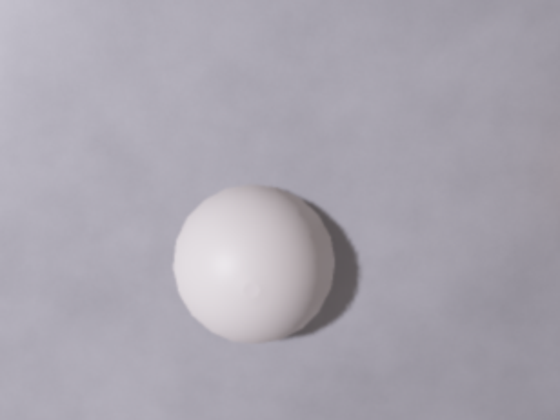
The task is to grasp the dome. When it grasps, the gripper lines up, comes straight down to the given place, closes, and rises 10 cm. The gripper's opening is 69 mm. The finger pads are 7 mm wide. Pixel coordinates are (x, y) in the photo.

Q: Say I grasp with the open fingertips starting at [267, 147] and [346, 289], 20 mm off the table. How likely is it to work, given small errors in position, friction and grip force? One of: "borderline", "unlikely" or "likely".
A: unlikely
